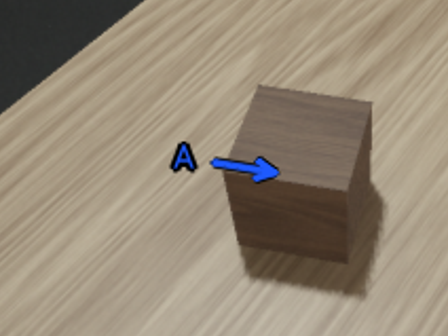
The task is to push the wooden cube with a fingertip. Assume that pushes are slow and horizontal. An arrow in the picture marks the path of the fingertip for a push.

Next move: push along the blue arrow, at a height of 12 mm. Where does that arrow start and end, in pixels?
From (215, 162) to (274, 172)

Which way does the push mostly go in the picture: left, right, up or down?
right

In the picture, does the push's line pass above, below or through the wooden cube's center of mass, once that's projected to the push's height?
Above it

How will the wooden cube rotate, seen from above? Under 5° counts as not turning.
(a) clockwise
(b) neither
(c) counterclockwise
a
